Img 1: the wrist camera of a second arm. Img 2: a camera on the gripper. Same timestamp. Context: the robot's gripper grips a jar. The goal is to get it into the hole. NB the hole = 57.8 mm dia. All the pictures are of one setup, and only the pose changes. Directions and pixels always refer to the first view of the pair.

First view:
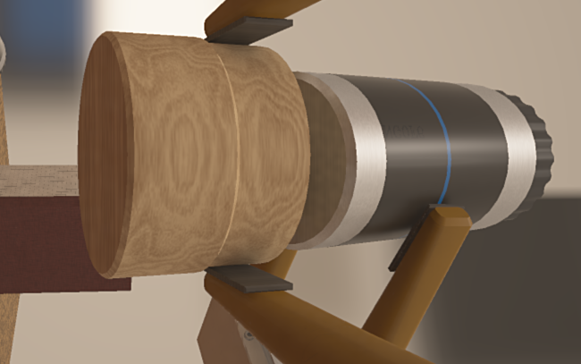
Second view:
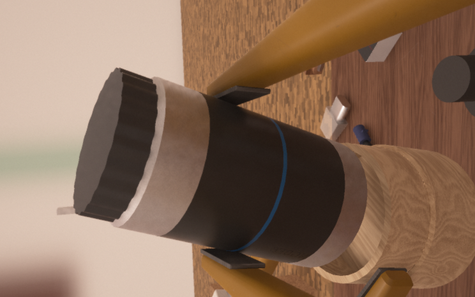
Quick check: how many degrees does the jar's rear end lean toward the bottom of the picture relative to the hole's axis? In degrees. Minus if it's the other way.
-1

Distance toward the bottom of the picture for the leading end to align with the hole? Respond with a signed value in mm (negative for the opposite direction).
-1.9

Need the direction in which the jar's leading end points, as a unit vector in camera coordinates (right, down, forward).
[-0.88, 0.01, -0.47]

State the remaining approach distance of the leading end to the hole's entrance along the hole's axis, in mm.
13.9 mm

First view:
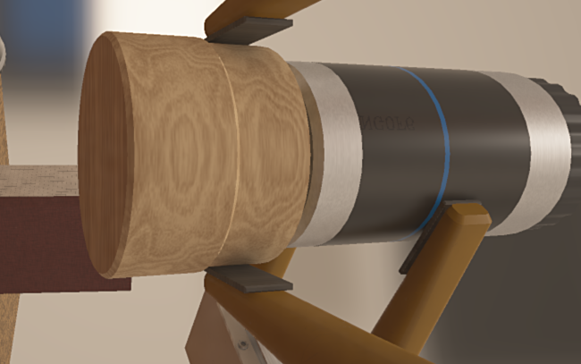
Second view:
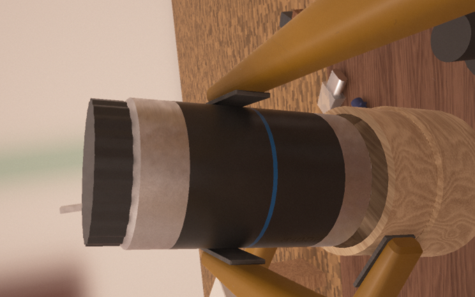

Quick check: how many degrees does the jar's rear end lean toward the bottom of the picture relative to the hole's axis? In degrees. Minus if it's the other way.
0

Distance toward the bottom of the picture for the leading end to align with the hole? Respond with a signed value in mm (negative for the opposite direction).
0.1

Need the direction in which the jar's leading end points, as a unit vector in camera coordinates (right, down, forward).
[-0.95, 0.00, -0.30]

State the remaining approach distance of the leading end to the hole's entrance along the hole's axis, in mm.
4.5 mm

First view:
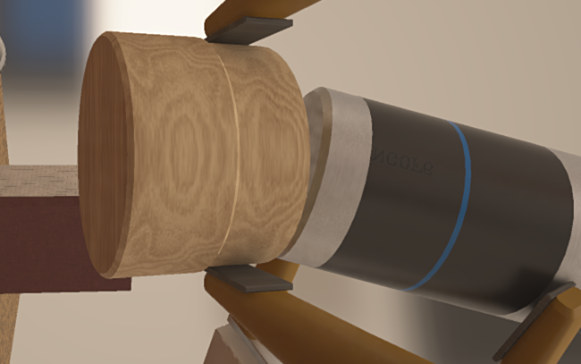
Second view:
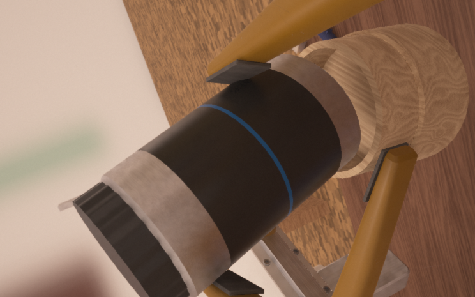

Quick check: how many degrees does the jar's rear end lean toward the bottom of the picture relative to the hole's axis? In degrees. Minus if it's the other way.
15

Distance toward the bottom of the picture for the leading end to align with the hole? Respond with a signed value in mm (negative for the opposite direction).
-4.9

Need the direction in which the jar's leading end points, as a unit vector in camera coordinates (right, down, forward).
[-0.97, -0.26, -0.02]

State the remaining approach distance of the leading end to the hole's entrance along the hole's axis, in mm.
17.5 mm

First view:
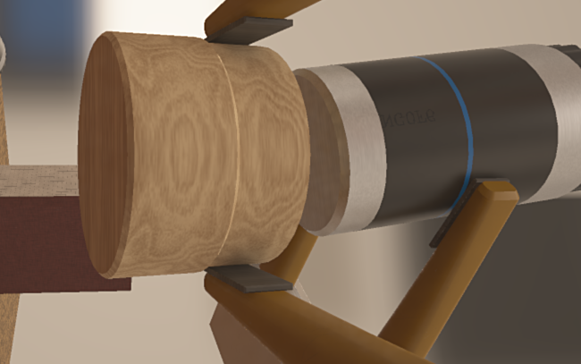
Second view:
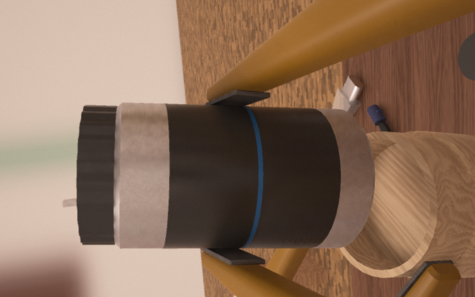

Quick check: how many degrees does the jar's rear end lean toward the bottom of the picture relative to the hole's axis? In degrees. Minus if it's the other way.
-7

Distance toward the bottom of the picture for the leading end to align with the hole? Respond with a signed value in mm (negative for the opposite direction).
0.4

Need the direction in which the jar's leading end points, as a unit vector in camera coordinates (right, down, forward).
[-0.98, 0.13, -0.17]

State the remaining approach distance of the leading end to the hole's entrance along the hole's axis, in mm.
25.1 mm
